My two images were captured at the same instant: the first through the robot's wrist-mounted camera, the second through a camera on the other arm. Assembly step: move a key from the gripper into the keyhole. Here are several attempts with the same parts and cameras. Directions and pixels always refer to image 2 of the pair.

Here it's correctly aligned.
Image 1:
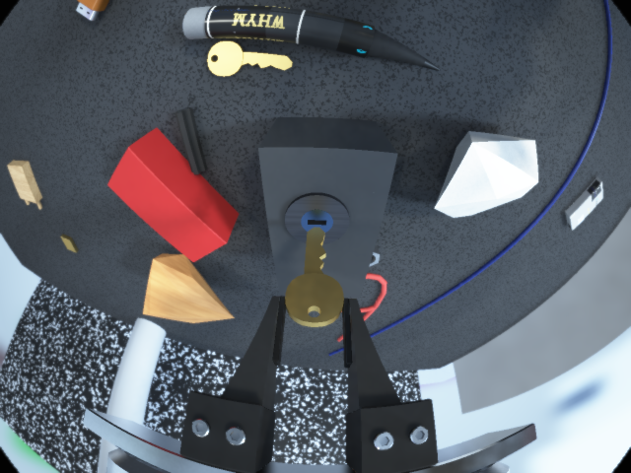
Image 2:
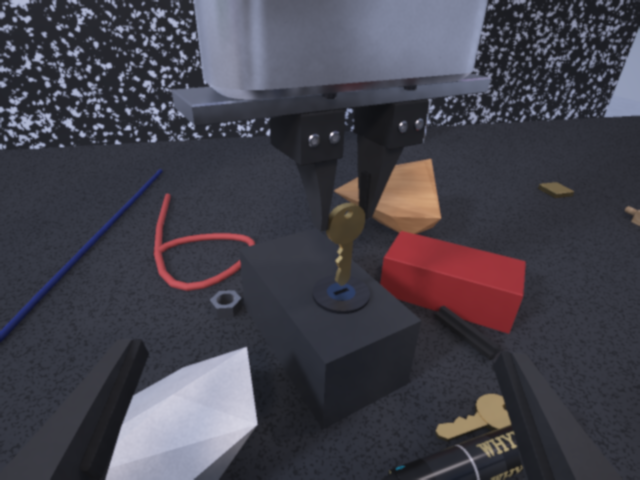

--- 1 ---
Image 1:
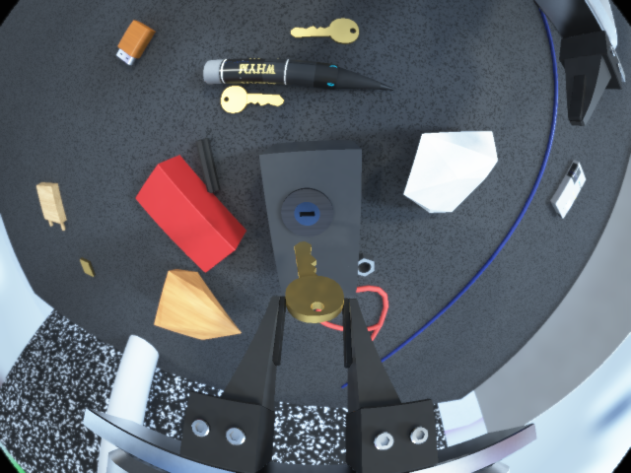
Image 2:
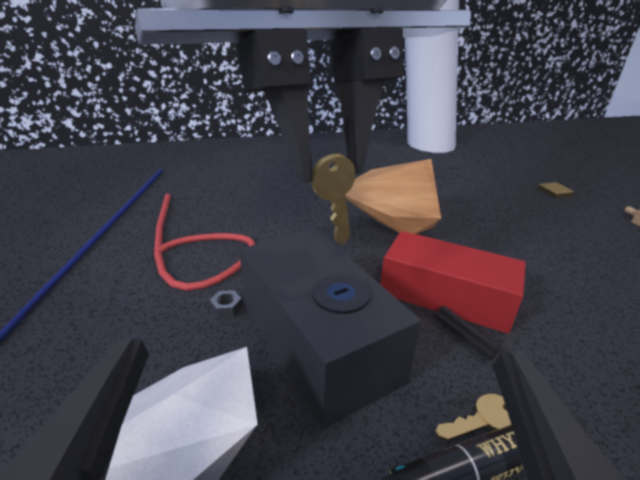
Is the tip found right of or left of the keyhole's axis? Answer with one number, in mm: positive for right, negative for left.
-0.9

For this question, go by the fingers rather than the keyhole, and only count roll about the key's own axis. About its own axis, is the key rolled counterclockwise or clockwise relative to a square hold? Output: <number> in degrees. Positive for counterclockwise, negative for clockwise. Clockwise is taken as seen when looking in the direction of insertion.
-0.1

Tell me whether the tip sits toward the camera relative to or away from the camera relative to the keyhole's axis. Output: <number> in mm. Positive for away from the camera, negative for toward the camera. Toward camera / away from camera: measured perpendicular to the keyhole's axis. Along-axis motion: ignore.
1.8

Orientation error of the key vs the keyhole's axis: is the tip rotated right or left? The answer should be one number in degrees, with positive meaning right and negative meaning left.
9.2

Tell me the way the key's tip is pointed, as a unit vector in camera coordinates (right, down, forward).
[0.14, 0.80, 0.59]

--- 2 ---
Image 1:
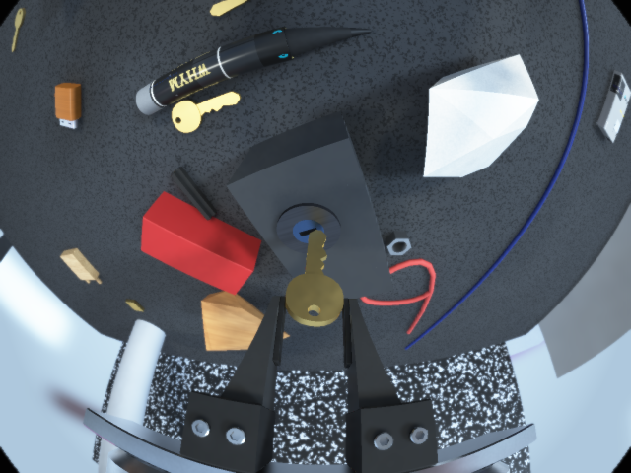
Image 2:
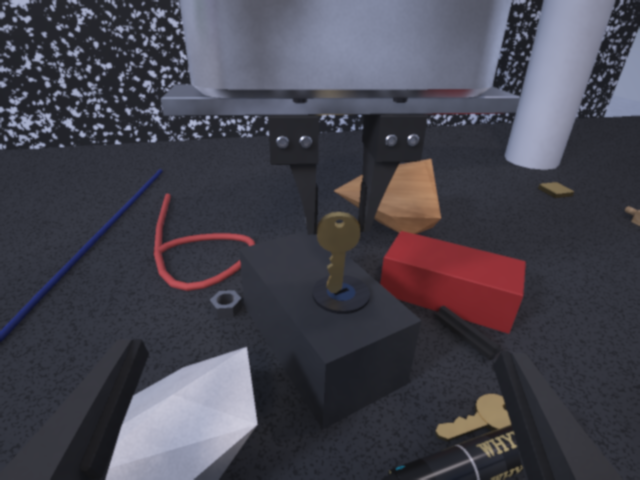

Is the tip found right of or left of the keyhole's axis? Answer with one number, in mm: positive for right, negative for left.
-3.8

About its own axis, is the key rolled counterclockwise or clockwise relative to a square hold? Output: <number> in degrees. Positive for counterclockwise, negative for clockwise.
-6.7

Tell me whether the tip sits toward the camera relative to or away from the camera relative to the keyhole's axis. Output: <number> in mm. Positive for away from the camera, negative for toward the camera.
-2.9

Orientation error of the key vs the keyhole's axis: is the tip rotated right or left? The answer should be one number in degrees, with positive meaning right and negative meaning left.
-1.5

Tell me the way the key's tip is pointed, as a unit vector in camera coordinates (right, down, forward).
[-0.05, 0.83, 0.55]

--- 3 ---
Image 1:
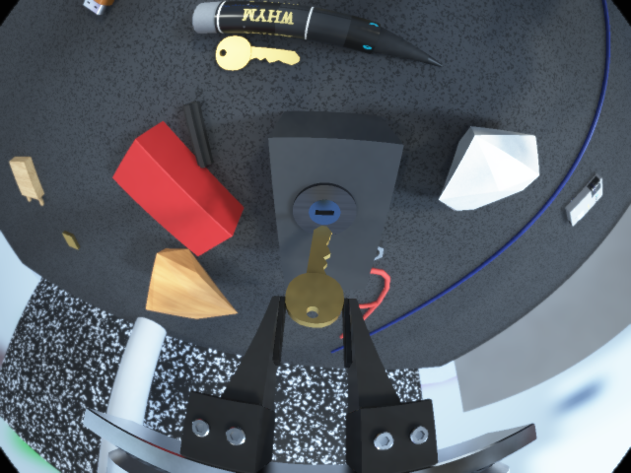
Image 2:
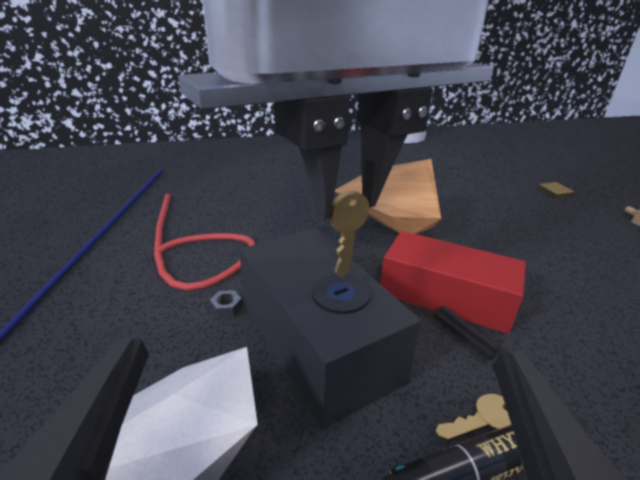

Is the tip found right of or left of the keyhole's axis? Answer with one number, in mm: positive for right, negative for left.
-0.6

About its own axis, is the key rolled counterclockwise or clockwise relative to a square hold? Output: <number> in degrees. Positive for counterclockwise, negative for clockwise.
-2.9

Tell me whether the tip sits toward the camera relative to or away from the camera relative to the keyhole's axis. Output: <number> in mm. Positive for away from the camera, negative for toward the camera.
1.3

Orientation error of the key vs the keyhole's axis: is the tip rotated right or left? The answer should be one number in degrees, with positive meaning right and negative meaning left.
-3.0

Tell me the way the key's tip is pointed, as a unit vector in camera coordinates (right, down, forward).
[-0.09, 0.88, 0.46]

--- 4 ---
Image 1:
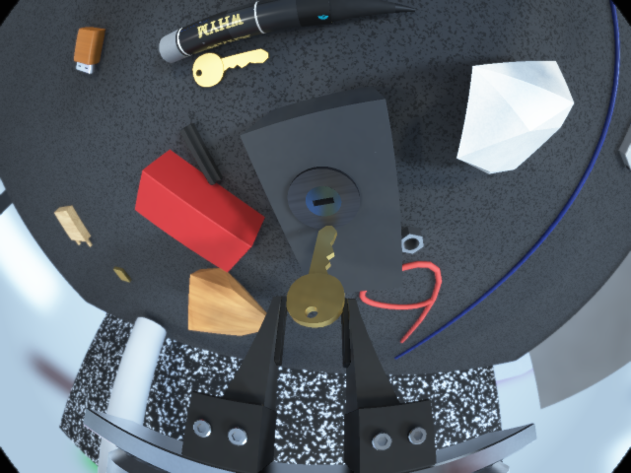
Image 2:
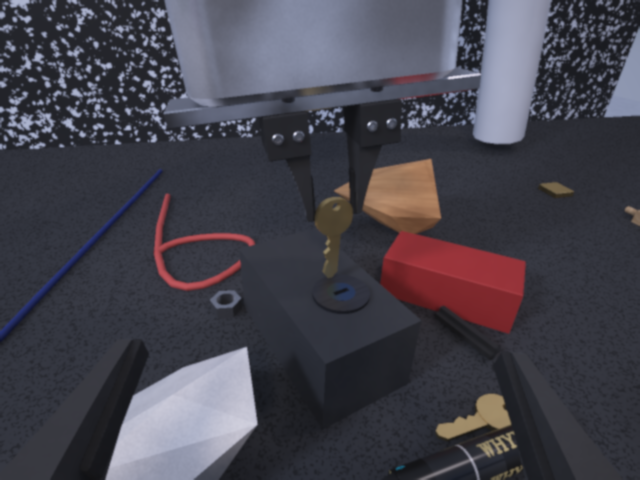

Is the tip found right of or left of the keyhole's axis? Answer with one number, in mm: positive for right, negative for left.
-6.4

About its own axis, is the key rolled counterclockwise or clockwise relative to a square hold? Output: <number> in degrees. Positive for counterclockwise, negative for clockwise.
11.6

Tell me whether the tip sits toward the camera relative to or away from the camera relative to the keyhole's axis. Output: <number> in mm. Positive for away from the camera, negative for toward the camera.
10.3

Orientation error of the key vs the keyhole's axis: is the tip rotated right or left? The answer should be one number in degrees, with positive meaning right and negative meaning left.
-1.7

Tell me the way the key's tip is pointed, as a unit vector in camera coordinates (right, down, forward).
[-0.06, 0.89, 0.45]

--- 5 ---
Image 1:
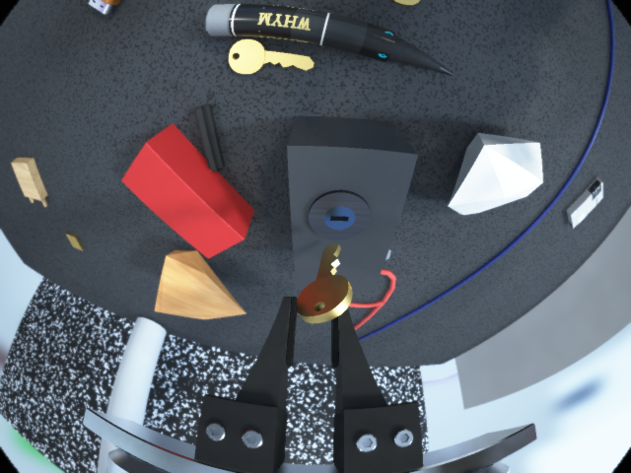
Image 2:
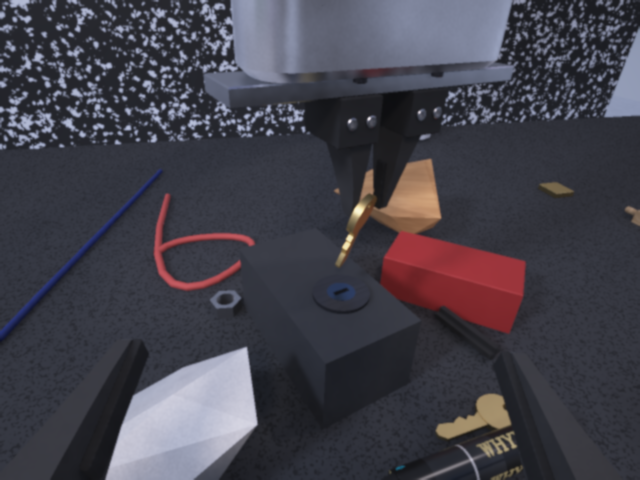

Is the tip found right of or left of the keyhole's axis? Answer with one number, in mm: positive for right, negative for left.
-2.0

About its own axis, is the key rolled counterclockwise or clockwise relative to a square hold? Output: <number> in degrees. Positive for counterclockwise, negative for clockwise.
28.0

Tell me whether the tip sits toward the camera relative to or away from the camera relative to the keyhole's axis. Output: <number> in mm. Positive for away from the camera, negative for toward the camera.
7.4

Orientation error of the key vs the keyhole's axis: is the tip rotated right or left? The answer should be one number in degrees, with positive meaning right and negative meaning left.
-15.2

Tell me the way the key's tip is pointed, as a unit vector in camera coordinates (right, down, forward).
[-0.28, 0.72, 0.63]
